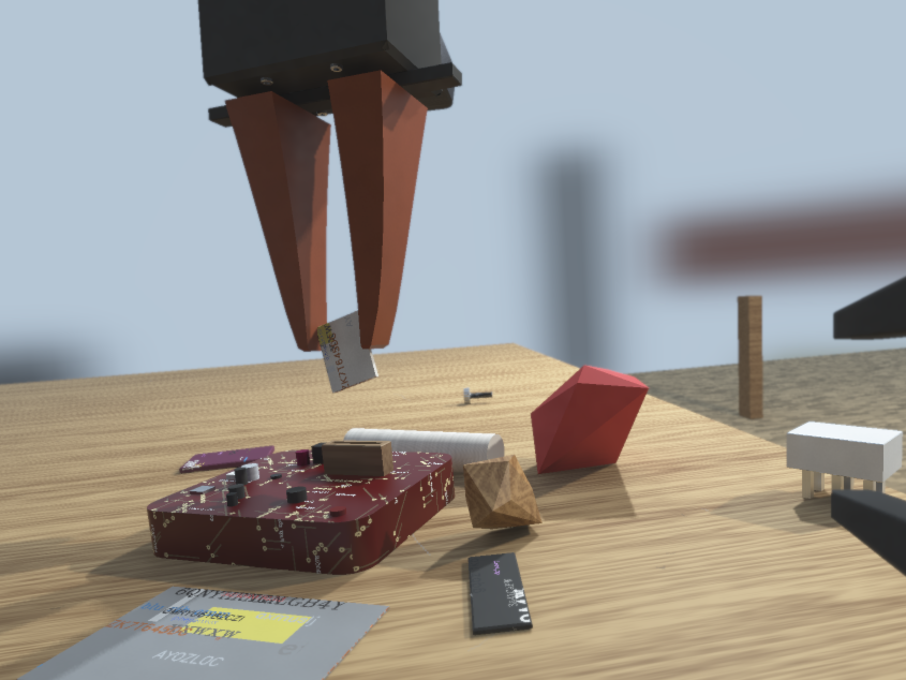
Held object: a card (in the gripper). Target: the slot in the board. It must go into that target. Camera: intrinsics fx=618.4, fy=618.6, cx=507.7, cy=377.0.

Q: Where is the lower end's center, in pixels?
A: (355, 385)
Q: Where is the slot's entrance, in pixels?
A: (356, 442)
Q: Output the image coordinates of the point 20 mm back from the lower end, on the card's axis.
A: (344, 343)
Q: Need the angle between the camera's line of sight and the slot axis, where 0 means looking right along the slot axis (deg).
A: 77
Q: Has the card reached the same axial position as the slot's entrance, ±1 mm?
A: no
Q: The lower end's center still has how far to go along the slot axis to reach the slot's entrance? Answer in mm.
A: 25.7 mm
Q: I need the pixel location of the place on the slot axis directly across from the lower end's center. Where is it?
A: (350, 386)
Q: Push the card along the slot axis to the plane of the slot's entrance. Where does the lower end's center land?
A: (360, 440)
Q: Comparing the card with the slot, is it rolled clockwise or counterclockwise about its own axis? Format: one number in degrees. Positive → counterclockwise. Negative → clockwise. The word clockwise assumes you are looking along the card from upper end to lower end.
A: +1
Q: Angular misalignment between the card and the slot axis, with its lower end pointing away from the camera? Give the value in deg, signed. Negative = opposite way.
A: -19
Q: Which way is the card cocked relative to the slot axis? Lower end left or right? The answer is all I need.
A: right
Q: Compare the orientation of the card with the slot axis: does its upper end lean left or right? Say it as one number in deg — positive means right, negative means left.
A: -9
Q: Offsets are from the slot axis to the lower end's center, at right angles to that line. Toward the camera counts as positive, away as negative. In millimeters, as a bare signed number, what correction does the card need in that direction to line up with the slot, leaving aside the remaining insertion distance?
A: 4.5
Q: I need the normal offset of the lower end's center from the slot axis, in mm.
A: 5.0
